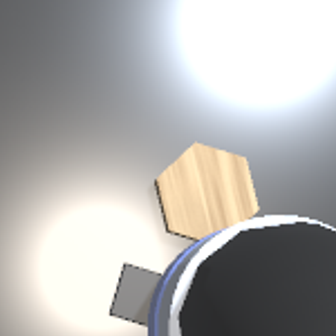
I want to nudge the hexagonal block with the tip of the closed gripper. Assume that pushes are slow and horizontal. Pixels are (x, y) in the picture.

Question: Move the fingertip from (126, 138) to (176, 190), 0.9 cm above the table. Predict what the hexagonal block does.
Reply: It slides, and turns counterclockwise by about 25° (seen from above).
